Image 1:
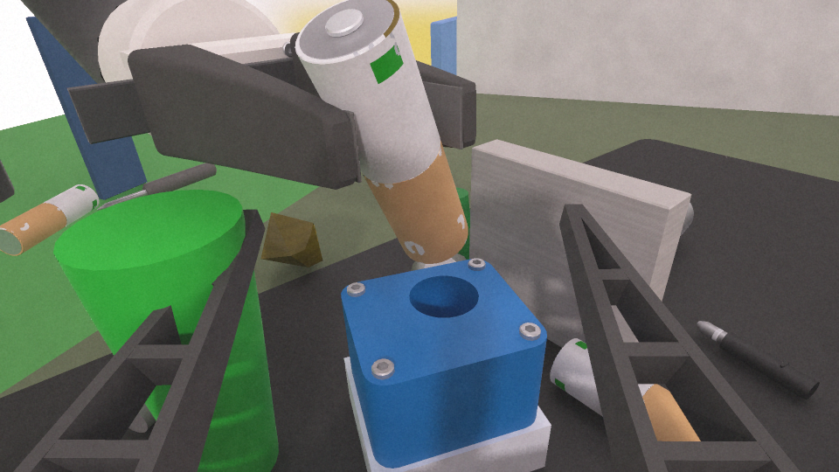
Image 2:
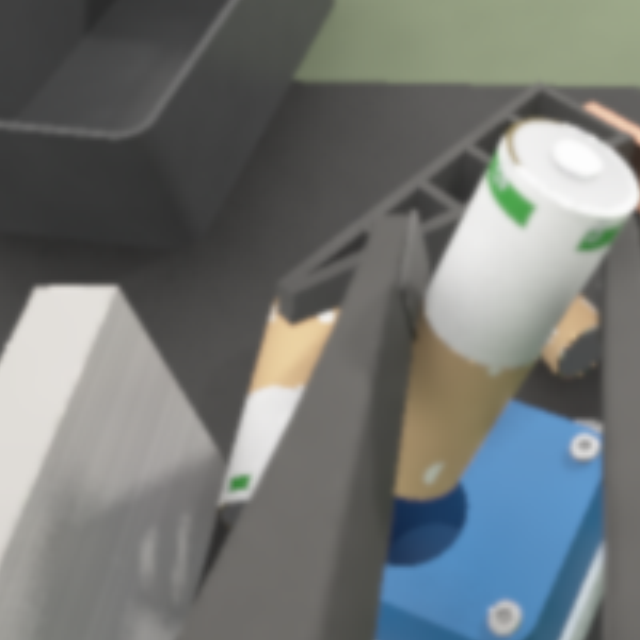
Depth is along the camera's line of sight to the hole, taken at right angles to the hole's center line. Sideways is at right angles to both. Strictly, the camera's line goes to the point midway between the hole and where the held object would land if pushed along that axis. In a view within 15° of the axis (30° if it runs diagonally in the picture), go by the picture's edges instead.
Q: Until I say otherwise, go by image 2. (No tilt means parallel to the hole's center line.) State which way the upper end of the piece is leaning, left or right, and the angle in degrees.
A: Right, 28 degrees

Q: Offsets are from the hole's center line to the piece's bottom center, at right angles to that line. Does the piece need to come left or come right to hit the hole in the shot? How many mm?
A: Left, 3 mm
